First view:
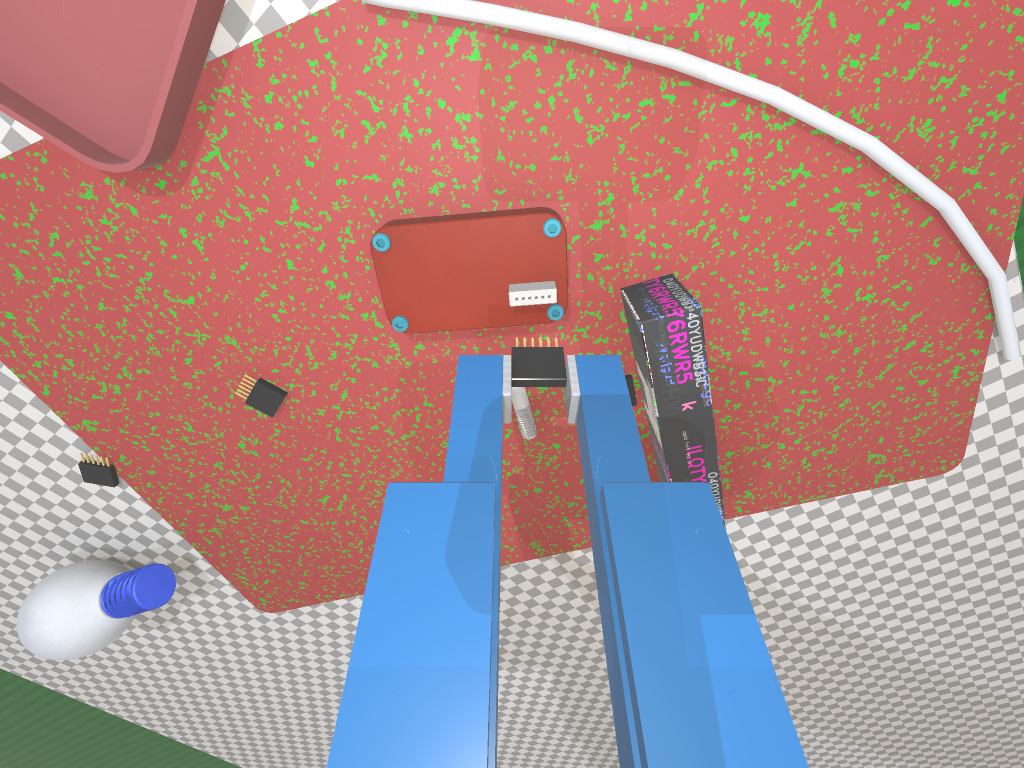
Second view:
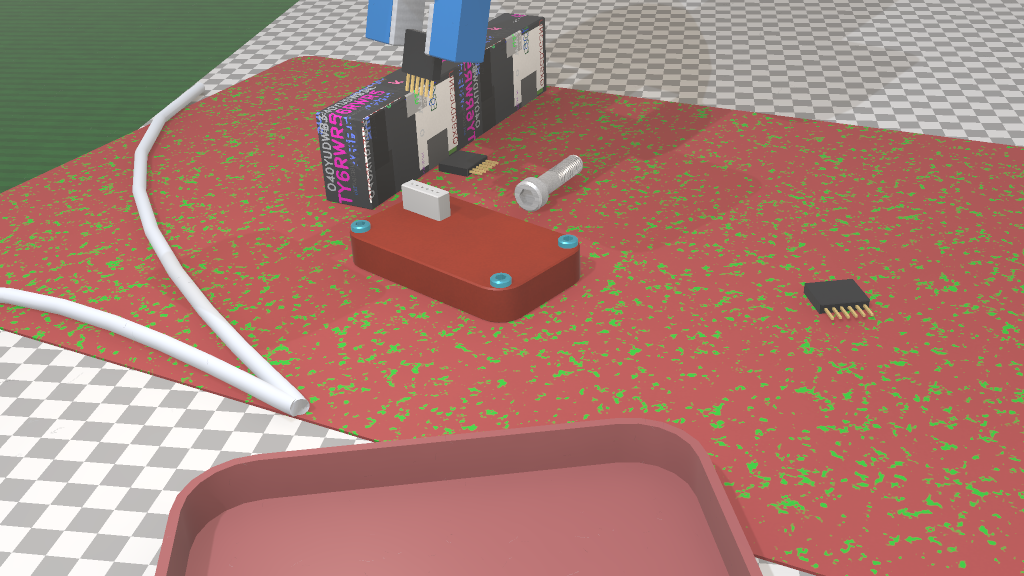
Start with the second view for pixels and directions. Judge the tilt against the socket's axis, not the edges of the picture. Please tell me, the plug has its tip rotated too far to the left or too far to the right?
Too far to the left.

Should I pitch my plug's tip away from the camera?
Yes.
